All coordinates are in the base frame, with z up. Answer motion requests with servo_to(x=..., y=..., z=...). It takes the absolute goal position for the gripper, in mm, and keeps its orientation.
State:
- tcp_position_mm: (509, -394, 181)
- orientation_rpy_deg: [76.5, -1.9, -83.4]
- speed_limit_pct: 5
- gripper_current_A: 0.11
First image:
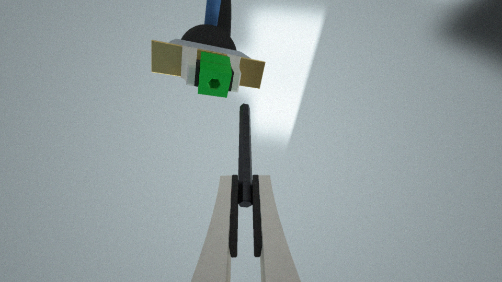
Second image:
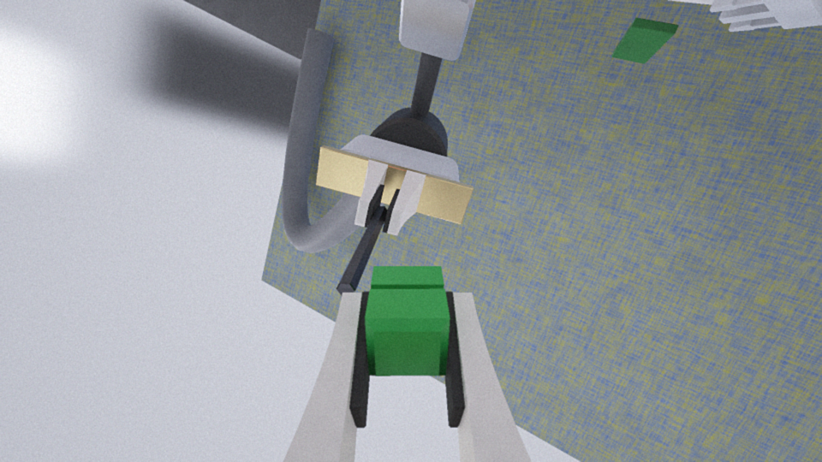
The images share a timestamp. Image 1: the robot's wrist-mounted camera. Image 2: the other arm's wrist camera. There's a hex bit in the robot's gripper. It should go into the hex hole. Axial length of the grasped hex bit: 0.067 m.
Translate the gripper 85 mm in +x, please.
servo_to(x=594, y=-394, z=181)
